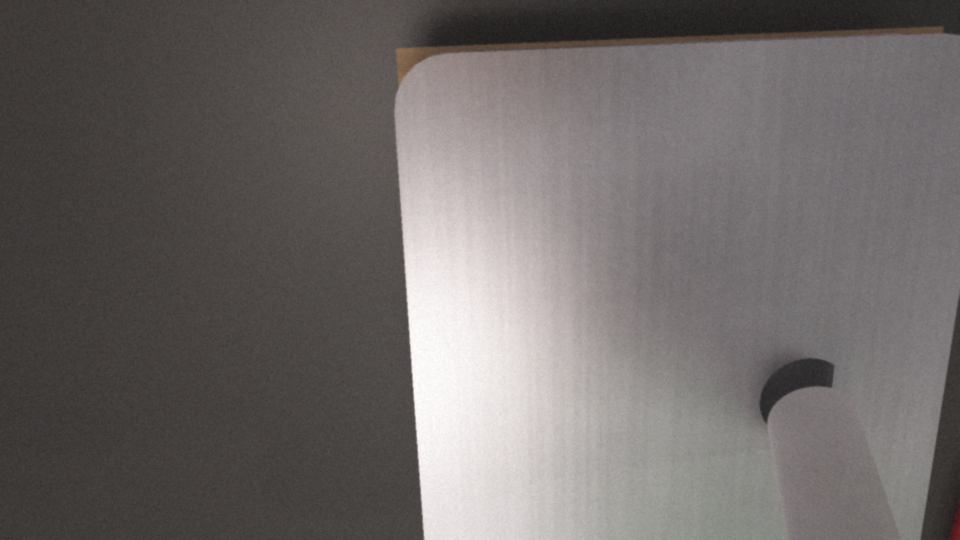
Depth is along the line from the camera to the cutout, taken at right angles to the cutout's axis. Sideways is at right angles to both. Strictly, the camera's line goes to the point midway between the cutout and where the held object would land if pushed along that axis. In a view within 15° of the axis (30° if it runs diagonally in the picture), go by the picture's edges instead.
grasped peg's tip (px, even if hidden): (815, 422)
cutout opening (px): (804, 399)
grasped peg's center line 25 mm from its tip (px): (843, 527)
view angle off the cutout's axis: 34.9°
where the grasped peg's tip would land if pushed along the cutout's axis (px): (804, 409)
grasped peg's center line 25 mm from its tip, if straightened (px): (888, 505)
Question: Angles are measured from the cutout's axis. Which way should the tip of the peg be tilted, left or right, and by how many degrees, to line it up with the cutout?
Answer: Left, 16.4 degrees
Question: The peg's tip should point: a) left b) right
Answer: a
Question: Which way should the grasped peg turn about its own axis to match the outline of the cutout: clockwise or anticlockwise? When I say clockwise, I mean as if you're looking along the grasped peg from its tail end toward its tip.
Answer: anticlockwise
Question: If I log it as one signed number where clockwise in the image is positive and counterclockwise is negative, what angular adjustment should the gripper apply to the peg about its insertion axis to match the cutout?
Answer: -2.2°
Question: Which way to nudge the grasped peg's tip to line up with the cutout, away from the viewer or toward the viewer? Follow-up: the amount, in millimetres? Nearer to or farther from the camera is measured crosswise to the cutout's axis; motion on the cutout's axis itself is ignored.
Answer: toward, 1.5 mm
